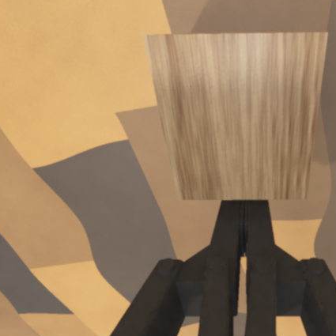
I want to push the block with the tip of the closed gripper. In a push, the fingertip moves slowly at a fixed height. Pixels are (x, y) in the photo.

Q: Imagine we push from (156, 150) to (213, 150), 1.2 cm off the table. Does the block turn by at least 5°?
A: Yes
